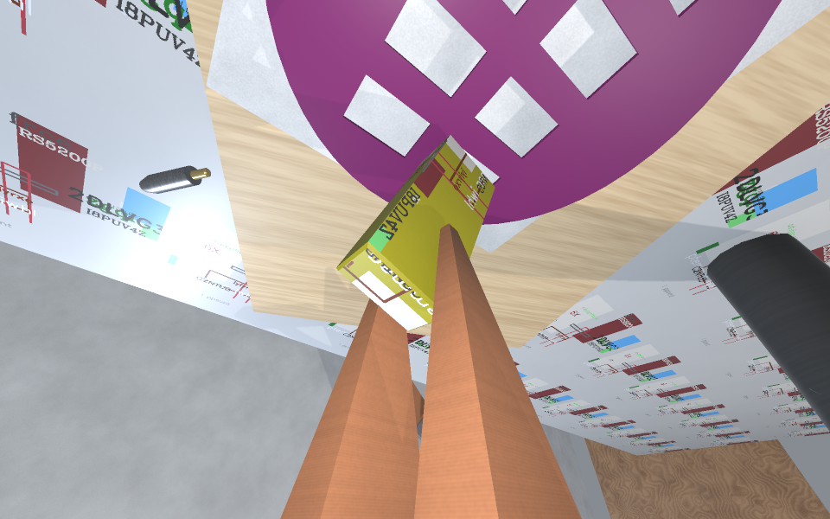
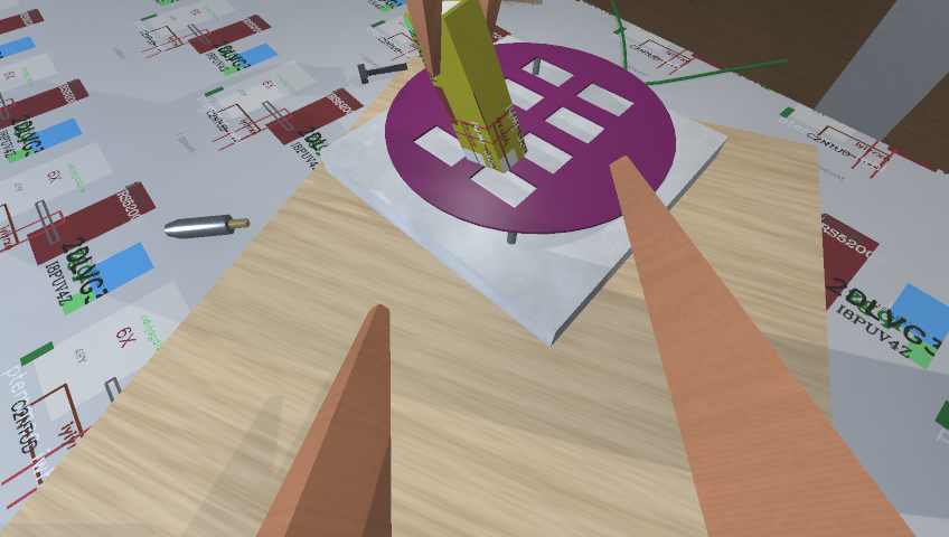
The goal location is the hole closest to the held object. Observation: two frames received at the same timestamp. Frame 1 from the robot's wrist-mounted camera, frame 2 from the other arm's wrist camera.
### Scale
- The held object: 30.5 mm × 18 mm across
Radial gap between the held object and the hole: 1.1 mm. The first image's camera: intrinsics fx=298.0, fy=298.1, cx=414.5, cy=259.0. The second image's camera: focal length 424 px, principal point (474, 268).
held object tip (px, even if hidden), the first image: (459, 172)
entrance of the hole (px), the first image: (463, 175)
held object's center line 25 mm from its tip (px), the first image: (443, 199)
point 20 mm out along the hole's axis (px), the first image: (468, 200)
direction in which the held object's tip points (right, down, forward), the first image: [0.35, -0.64, 0.68]
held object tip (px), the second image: (497, 157)
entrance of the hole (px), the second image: (503, 182)
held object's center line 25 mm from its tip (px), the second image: (481, 116)
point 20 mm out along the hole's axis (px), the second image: (505, 153)
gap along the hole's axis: 10.2 mm
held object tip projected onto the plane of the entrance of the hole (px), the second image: (496, 171)
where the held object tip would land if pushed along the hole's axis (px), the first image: (457, 161)
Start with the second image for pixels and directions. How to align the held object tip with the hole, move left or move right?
right
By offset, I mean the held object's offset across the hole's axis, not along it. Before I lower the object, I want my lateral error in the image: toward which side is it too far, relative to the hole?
The left.
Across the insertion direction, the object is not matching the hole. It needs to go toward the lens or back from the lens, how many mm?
Toward the lens, 8.2 mm.
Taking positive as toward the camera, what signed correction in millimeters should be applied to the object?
+8.2 mm
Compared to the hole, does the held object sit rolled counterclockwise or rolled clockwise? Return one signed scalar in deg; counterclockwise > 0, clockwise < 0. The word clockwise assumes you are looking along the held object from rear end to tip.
-4
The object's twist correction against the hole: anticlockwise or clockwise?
The twist correction is anticlockwise.
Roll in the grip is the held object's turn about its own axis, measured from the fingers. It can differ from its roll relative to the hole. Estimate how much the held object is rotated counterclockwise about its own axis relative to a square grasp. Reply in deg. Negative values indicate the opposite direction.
6
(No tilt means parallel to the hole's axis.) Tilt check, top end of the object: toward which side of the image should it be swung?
Right
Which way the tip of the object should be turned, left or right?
It should be turned to the left.
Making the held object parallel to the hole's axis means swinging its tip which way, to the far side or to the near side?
far side
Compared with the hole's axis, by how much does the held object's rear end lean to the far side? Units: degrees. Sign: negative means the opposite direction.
6
